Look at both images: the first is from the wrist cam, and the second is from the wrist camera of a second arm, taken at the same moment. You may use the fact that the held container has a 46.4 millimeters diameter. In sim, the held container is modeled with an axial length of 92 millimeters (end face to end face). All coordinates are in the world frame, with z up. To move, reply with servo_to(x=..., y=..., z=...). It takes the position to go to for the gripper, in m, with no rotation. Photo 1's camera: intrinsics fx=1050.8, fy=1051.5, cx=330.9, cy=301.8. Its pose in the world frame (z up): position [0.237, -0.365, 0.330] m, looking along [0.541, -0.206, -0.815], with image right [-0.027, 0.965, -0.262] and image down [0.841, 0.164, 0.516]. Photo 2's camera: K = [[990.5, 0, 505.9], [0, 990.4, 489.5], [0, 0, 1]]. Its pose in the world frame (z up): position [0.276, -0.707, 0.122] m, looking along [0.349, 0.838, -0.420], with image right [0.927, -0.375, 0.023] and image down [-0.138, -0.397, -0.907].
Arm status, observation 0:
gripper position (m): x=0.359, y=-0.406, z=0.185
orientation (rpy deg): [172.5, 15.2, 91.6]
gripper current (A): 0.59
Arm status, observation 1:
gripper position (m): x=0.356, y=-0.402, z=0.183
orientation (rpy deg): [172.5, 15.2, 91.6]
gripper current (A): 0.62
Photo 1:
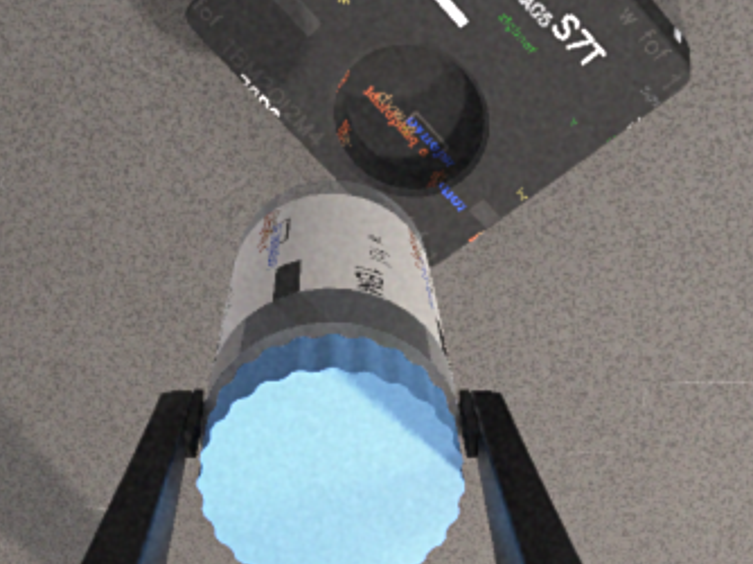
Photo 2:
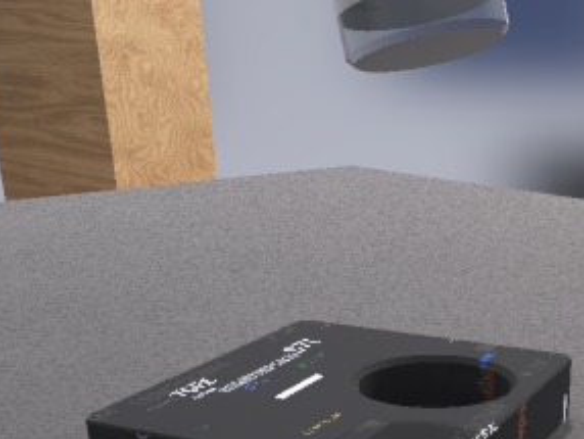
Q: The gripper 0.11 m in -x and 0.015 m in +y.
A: servo_to(x=0.246, y=-0.387, z=0.183)
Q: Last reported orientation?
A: [172.5, 15.2, 91.6]
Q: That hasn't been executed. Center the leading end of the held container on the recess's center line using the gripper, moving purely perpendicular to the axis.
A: servo_to(x=0.357, y=-0.403, z=0.183)
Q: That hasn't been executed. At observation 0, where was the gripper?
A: x=0.359, y=-0.406, z=0.185
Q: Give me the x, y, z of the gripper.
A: x=0.356, y=-0.402, z=0.183
